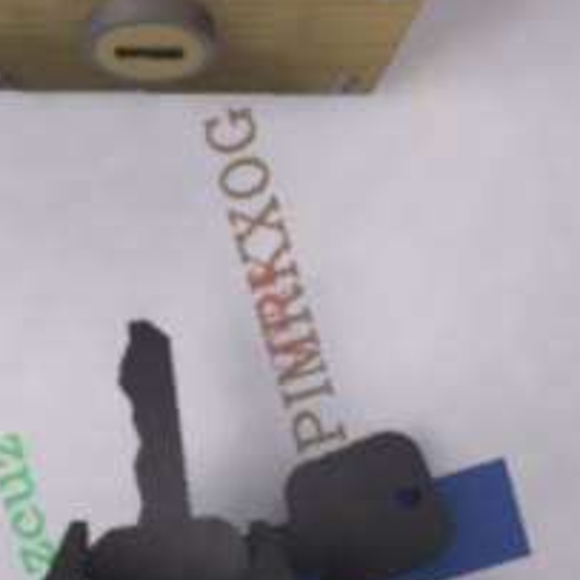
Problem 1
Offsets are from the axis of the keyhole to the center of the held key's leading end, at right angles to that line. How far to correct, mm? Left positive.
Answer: -1.2 mm
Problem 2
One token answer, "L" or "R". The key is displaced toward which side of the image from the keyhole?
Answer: L
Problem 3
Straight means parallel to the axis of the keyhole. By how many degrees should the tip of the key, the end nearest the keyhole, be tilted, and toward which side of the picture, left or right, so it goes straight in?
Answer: 8.0° to the right
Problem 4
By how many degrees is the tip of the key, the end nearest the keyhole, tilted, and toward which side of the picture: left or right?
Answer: 8.0° to the left
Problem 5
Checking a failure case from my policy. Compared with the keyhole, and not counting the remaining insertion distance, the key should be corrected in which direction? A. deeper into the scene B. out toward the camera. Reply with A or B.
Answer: B
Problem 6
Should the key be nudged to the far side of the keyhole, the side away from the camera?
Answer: No
